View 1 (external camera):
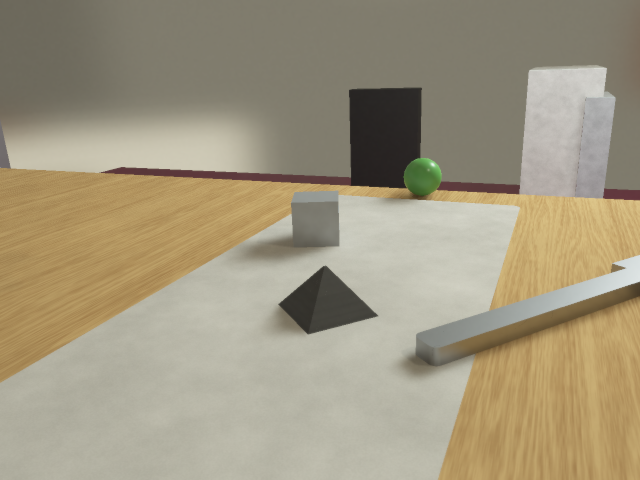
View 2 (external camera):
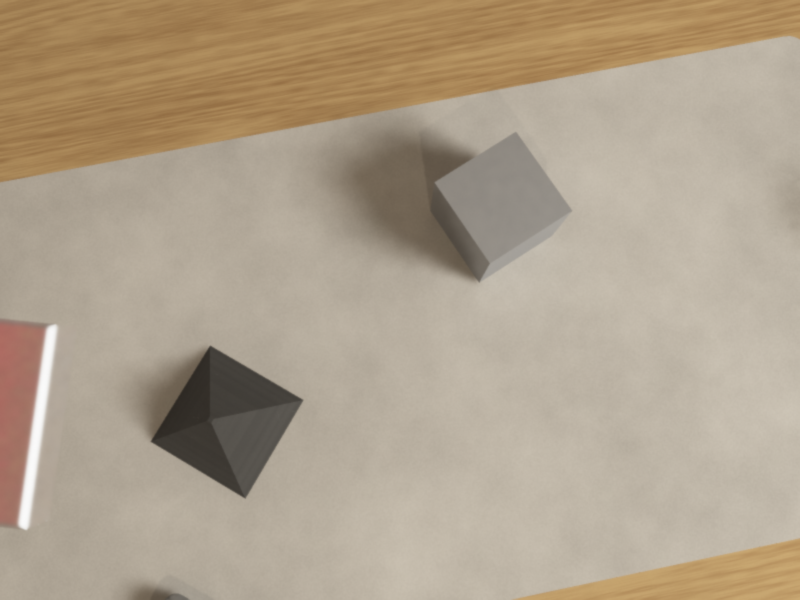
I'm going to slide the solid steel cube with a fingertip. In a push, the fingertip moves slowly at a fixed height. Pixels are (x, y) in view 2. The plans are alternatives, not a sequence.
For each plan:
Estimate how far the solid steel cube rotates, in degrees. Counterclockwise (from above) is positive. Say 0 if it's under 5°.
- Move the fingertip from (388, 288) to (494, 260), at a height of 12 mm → 38
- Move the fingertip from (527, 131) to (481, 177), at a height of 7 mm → 27
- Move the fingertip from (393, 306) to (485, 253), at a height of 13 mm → 32
